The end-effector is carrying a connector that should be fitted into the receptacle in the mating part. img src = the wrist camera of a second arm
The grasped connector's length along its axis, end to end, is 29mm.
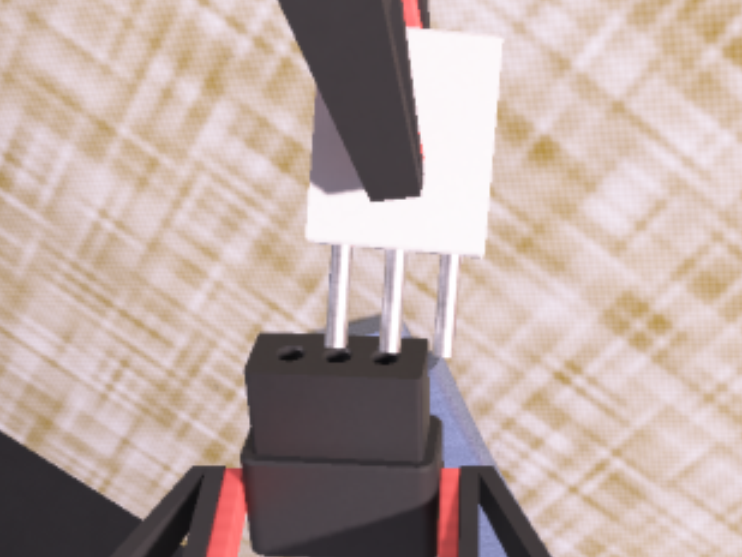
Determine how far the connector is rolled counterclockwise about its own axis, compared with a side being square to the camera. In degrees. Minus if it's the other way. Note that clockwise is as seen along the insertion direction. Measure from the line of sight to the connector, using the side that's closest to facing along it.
-4
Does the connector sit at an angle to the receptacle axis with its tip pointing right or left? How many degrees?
left, 7 deg
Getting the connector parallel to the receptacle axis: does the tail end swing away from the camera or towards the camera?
towards
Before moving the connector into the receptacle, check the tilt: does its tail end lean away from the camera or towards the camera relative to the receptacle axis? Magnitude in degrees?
away, 28 deg
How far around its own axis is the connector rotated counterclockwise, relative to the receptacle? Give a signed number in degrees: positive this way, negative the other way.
2
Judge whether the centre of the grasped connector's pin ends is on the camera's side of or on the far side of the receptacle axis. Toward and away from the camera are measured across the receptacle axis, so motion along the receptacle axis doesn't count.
camera's side
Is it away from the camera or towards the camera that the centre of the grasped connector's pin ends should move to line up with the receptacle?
away
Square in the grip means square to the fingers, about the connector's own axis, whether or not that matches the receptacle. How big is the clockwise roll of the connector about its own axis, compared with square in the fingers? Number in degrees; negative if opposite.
2
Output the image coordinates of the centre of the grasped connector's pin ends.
(389, 351)
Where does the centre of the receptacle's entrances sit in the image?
(337, 355)
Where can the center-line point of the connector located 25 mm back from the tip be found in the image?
(410, 78)
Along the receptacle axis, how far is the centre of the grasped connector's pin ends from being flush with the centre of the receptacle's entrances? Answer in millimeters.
9 mm
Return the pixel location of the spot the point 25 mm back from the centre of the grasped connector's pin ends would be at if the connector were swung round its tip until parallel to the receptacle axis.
(379, 89)
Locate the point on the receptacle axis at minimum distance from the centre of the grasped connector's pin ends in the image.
(333, 282)
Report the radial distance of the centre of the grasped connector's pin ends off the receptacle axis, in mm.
15 mm
